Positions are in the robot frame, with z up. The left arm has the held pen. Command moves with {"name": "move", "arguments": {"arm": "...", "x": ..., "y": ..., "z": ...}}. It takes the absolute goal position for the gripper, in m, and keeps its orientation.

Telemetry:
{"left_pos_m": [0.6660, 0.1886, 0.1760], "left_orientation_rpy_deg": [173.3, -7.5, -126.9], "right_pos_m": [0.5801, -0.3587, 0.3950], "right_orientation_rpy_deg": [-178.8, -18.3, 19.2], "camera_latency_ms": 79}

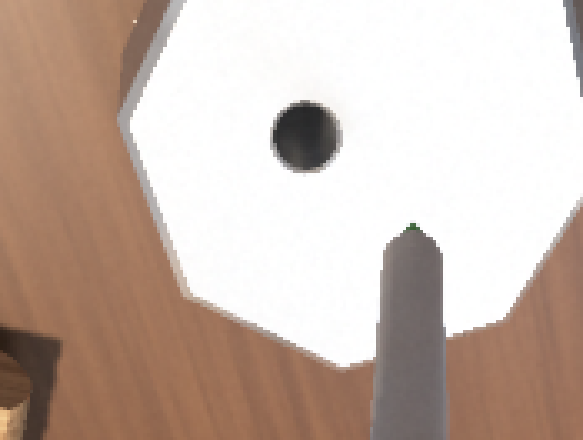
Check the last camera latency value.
79 ms

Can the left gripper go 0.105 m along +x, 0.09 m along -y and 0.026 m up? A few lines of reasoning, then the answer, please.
Now at [0.6660, 0.1886, 0.1760]
Move by [0.1050, -0.0900, 0.0260]
x: 0.6660 + 0.1050 = 0.7710
y: 0.1886 - 0.0900 = 0.0986
z: 0.1760 + 0.0260 = 0.2020
Final answer: {"name": "move", "arguments": {"arm": "left", "x": 0.7710, "y": 0.0986, "z": 0.2020}}
